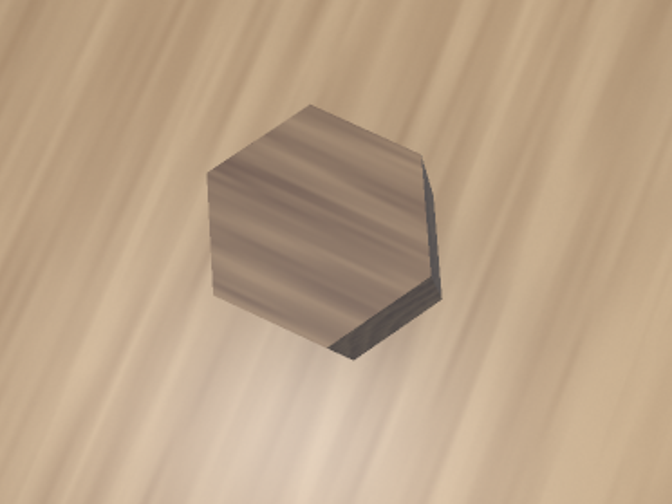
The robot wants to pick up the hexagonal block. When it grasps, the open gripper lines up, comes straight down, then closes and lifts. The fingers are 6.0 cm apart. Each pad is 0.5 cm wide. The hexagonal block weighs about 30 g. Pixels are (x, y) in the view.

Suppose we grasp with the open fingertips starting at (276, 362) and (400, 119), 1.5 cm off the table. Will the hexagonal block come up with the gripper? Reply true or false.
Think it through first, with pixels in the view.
Way in: clear.
The fingers overlap it by 1.6 cm from their tips.
Width at the pads: 4.2 cm
Once gripped, the pads press on it head-on.
Weight: about 30 g
Center of mass: (333, 241), 0.2 cm horizontally from the middle of where it's gripped
The pads can hold that.
Answer: true
